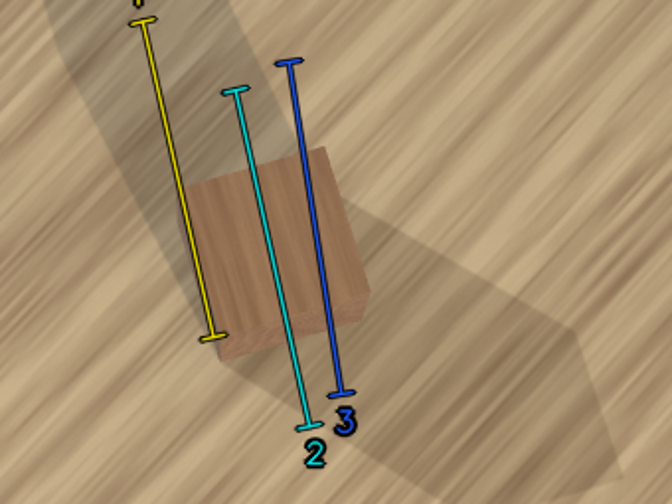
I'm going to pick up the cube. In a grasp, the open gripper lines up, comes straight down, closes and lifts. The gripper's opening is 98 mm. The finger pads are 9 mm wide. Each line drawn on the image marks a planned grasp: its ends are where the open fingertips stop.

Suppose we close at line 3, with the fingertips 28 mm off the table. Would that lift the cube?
Yes.
